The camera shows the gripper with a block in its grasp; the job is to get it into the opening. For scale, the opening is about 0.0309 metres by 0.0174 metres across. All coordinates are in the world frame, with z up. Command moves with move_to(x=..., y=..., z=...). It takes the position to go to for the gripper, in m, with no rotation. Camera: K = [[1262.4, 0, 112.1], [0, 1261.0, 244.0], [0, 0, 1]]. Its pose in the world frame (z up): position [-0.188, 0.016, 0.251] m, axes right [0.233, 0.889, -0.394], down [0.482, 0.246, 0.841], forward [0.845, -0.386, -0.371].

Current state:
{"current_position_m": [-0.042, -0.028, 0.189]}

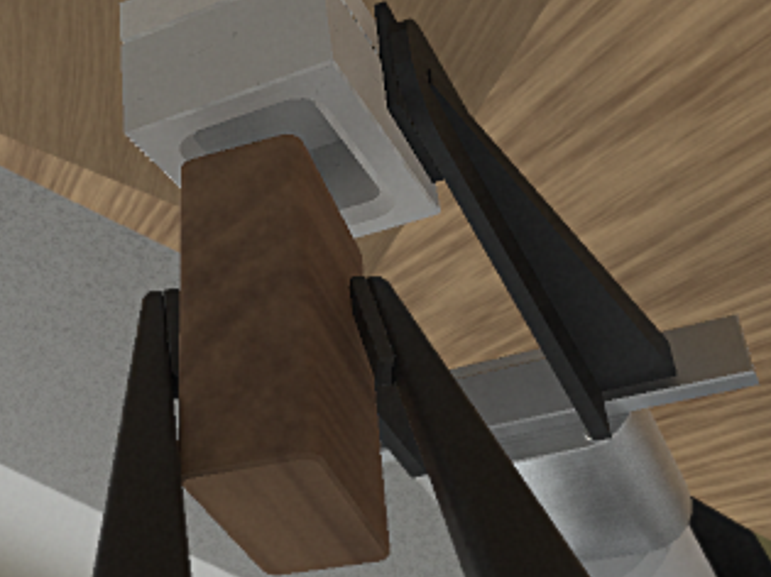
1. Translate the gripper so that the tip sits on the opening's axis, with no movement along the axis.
move_to(x=-0.035, y=-0.026, z=0.188)
